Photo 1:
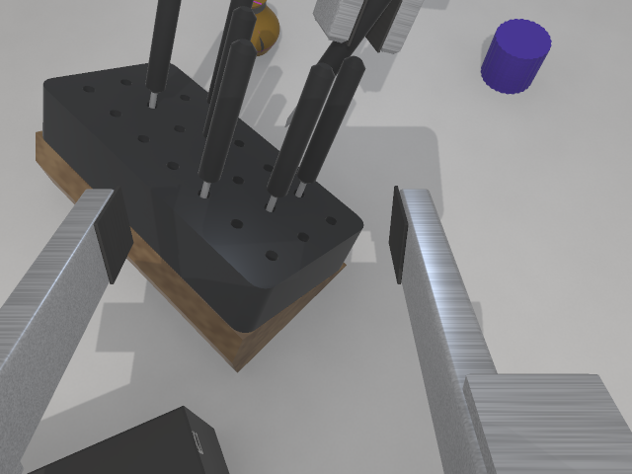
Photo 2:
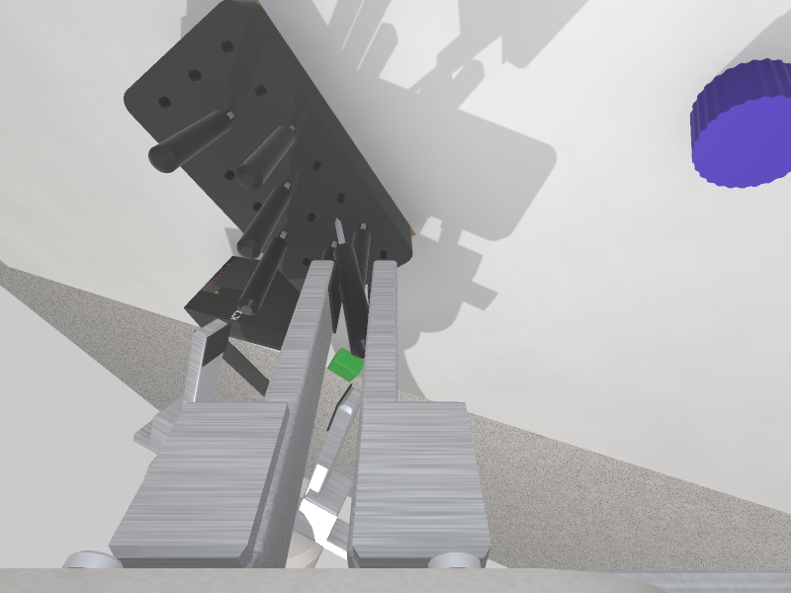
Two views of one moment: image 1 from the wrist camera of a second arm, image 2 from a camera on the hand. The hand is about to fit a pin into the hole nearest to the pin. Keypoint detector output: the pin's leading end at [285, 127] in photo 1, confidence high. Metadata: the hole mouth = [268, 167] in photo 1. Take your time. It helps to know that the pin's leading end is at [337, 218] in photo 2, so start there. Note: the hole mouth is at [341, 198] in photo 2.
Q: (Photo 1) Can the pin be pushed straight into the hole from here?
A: No. Tilt the pin's rear end 14° left, pivoting on its tip. Then push it straight in.
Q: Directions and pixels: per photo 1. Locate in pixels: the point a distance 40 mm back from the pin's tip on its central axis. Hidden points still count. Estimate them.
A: [358, 25]
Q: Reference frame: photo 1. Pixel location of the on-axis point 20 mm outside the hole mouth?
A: [285, 120]
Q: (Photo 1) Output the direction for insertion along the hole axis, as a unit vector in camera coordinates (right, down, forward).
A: [-0.33, 0.69, 0.64]
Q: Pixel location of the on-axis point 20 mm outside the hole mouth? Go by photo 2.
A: [334, 220]
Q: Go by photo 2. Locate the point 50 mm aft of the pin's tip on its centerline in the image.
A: [357, 314]
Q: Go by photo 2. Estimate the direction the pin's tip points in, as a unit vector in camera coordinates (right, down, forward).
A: [-0.21, -0.65, 0.73]
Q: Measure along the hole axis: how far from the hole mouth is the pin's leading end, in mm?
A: 18 mm
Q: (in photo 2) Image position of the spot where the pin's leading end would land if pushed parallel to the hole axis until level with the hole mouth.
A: [342, 199]
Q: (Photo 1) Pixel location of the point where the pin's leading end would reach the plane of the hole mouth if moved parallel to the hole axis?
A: [269, 168]
